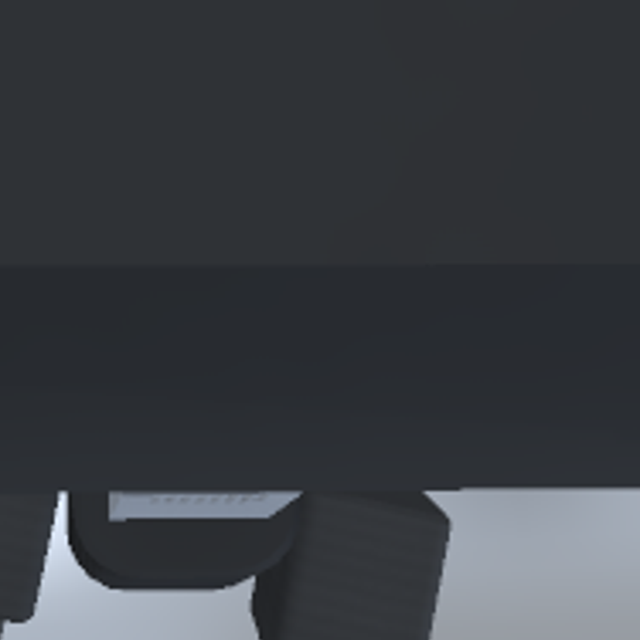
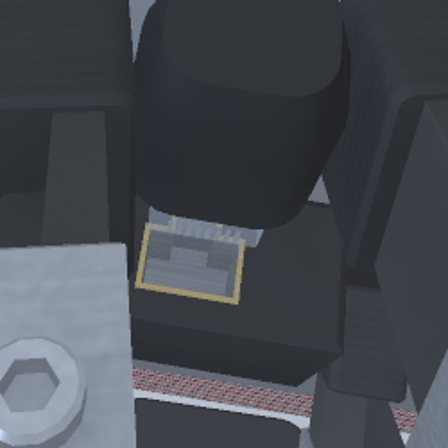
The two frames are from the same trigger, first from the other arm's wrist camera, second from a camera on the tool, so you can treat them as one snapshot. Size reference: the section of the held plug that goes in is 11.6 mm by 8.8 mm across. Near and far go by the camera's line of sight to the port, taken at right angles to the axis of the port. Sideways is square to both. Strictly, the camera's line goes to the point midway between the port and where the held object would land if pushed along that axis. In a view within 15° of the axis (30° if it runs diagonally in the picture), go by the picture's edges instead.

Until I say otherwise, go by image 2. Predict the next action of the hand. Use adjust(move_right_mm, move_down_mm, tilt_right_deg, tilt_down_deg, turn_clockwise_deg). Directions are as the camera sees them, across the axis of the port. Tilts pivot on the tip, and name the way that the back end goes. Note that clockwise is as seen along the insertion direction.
adjust(0.0, 0.0, -1, 4, 0)
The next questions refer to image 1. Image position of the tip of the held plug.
(210, 442)
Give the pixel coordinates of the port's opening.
(255, 343)
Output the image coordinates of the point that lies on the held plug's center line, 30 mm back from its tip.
(168, 496)
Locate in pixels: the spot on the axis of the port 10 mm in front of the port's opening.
(233, 392)
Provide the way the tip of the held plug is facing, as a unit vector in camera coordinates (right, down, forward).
[0.05, -0.40, -0.92]
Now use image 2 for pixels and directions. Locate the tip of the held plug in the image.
(205, 209)
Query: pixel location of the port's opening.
(191, 262)
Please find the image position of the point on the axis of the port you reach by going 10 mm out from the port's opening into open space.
(196, 242)
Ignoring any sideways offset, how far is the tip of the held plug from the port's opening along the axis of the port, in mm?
22.9 mm
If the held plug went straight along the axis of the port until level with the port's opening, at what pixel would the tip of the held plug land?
(191, 262)
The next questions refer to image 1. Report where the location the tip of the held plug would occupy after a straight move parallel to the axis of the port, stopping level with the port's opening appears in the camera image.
(255, 343)
